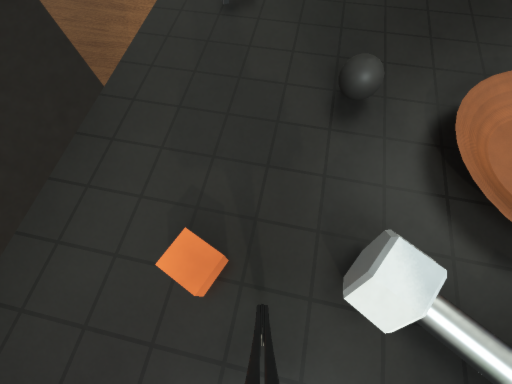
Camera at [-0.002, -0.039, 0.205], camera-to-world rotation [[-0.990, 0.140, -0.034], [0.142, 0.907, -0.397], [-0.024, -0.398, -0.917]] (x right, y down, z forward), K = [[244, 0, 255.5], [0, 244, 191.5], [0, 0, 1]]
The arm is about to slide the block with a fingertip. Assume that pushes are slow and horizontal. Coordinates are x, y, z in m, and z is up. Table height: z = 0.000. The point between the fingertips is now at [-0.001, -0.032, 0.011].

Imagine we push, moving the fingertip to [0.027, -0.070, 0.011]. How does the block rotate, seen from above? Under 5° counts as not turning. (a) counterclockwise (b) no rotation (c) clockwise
a
